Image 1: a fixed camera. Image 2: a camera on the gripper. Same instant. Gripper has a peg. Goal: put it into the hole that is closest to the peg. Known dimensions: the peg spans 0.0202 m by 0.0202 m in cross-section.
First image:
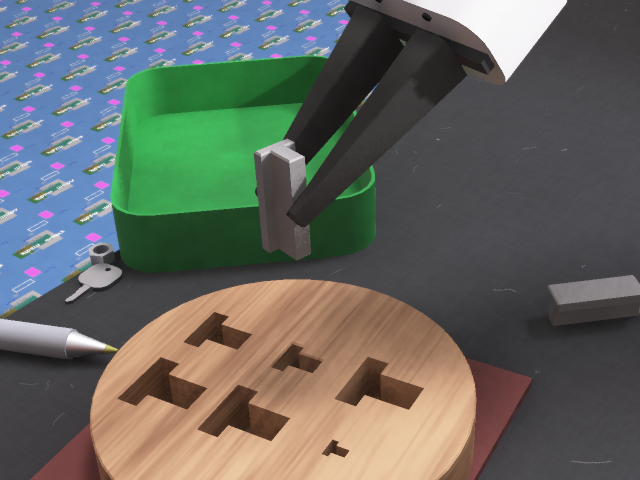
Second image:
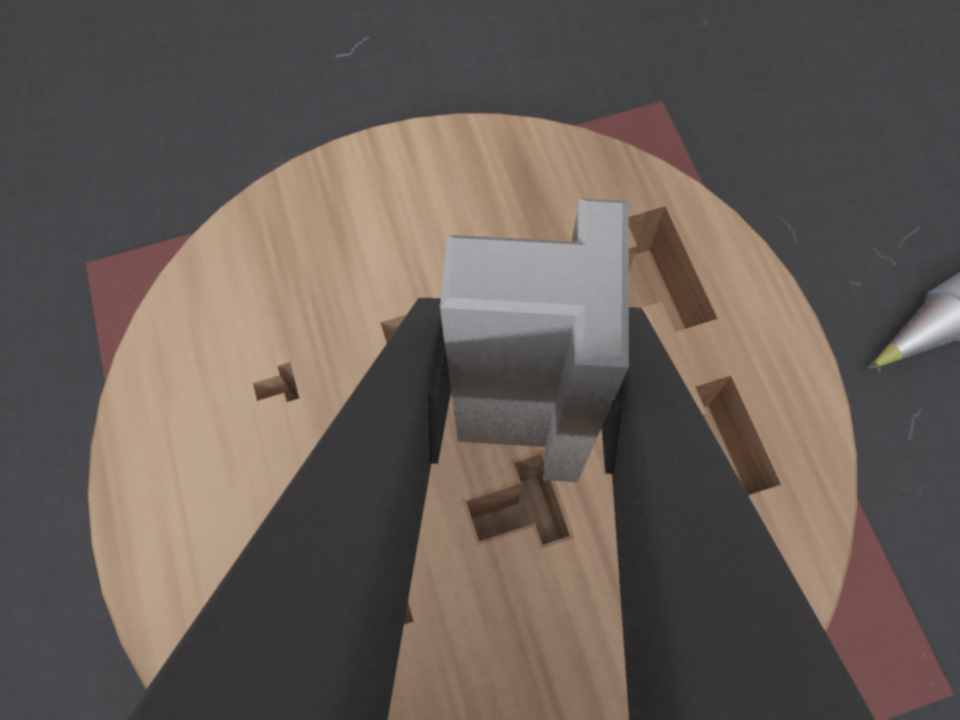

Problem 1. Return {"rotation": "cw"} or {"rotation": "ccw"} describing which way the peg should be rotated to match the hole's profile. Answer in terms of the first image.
{"rotation": "ccw"}
